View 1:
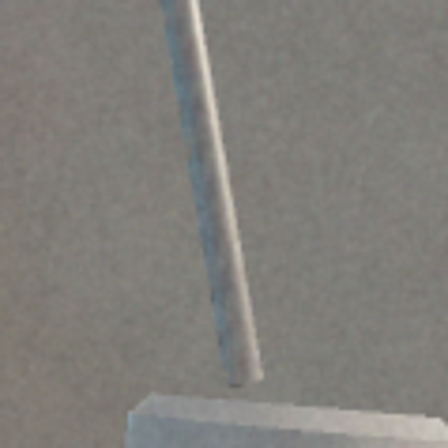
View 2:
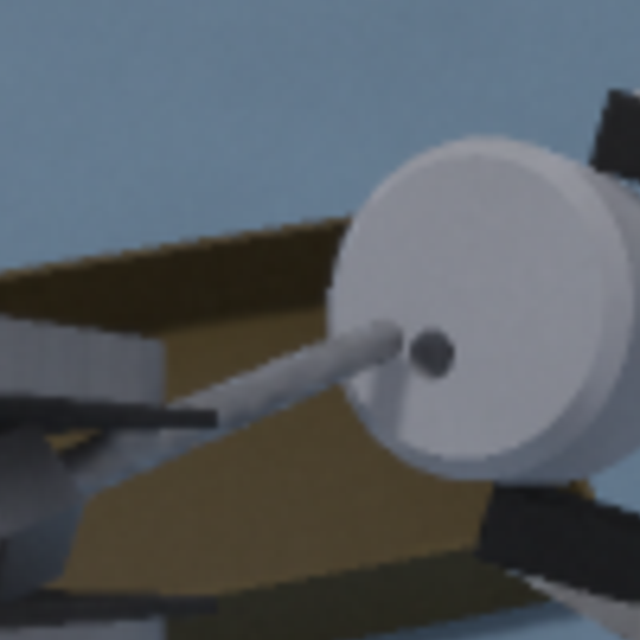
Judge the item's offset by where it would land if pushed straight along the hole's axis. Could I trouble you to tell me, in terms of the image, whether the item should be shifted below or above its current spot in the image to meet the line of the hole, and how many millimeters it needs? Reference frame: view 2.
Below, 1 mm
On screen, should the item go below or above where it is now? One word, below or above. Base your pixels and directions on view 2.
below
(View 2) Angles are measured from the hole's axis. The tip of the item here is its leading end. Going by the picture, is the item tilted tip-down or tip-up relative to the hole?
tip-up
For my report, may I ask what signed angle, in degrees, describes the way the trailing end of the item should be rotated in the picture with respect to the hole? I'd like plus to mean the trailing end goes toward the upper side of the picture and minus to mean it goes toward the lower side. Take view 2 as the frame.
+15.7°
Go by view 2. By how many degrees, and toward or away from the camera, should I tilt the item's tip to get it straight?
3.8 degrees, toward the camera.
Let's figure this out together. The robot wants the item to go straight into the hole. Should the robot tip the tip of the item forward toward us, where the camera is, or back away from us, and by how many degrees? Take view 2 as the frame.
Forward toward us, 3.8 degrees.
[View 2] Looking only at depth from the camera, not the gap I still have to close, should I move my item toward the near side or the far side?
Toward the near side.
